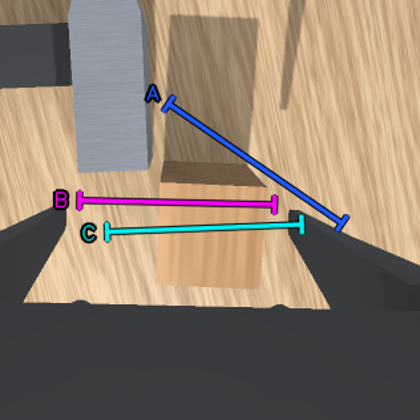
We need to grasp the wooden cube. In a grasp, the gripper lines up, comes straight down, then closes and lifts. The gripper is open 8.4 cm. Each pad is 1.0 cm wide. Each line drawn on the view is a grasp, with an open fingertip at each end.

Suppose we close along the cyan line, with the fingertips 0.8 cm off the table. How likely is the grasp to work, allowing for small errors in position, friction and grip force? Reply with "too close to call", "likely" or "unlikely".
likely
